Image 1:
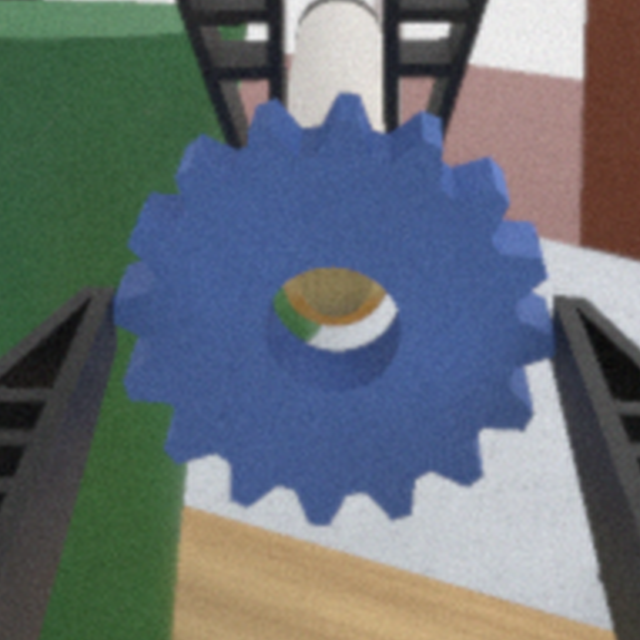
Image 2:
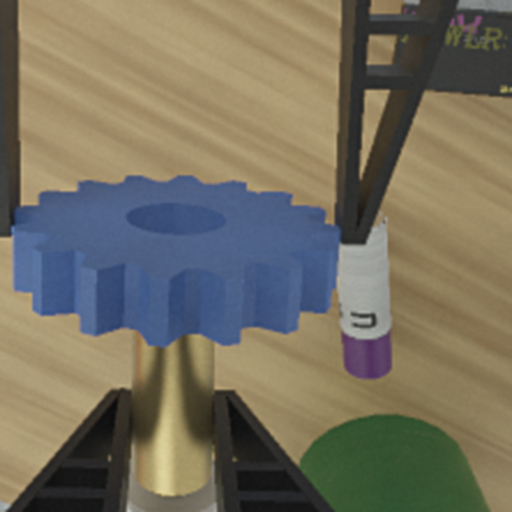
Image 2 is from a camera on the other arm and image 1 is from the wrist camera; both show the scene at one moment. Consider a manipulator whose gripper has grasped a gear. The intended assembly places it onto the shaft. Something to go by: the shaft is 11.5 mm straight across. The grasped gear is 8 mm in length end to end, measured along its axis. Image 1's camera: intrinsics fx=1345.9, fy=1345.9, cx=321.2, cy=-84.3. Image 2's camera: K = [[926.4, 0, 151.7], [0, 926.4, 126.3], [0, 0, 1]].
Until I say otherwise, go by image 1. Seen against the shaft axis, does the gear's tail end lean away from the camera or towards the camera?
away
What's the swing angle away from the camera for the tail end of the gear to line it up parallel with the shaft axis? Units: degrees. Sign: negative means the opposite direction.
-5
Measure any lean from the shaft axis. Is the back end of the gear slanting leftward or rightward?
It slants leftward.
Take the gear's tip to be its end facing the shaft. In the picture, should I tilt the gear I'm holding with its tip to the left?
Yes
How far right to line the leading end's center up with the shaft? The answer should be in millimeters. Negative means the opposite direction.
0.0
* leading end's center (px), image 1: (335, 290)
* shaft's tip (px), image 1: (335, 282)
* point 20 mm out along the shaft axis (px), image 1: (334, 370)
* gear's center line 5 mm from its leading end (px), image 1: (333, 314)
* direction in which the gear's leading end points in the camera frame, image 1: [0.04, -0.21, 0.98]
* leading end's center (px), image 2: (173, 275)
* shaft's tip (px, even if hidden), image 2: (173, 291)
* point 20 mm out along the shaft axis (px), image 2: (173, 151)
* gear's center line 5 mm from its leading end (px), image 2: (174, 239)
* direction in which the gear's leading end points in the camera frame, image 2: [-0.03, 0.98, 0.22]
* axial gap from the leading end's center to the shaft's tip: 2.5 mm
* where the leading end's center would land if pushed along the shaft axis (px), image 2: (173, 291)
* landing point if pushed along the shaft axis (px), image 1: (335, 281)
